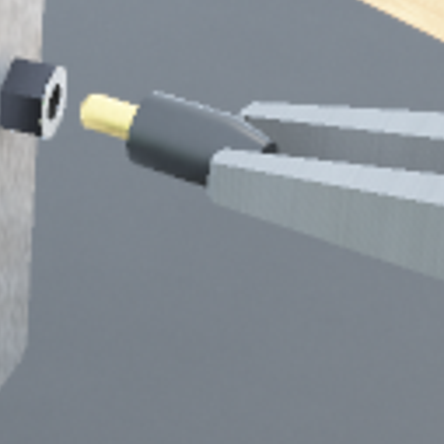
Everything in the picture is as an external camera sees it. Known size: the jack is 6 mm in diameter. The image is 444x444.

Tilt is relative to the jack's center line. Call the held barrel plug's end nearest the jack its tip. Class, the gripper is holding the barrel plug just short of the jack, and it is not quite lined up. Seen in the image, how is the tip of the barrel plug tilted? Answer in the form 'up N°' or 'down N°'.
up 5°

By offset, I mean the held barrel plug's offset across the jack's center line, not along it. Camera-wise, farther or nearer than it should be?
Farther

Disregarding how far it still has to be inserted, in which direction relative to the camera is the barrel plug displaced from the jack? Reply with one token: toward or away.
away
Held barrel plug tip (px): (86, 109)
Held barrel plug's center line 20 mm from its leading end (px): (195, 143)
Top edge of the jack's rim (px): (58, 83)
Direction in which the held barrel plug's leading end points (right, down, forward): [-0.82, -0.34, 0.46]
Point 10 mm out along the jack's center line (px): (113, 115)
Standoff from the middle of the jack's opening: 5 mm
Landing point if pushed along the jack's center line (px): (59, 103)
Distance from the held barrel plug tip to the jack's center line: 3 mm
